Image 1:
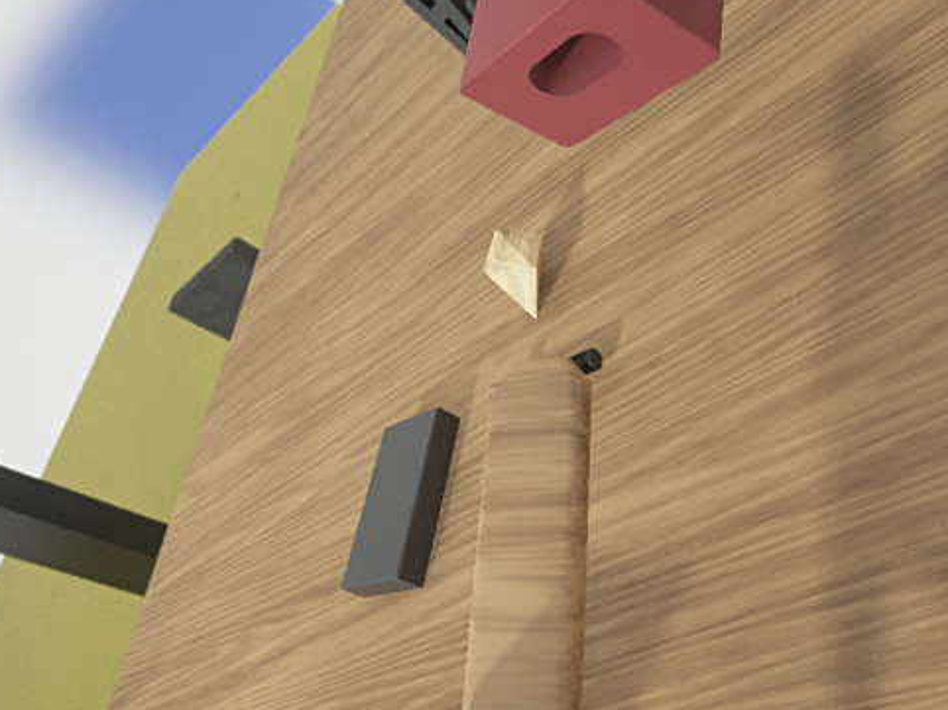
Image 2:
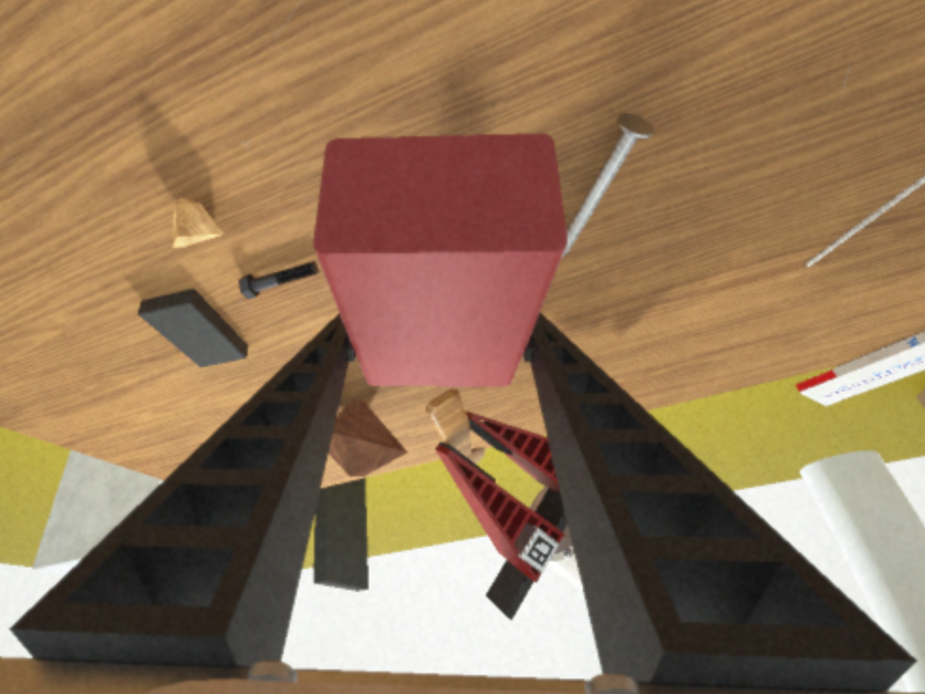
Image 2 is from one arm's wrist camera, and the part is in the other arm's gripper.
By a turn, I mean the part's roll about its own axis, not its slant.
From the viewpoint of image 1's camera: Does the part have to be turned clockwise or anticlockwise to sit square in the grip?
clockwise
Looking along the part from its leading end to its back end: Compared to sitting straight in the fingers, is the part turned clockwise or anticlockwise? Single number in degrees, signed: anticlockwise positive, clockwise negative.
-23
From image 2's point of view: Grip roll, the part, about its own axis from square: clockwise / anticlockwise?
clockwise
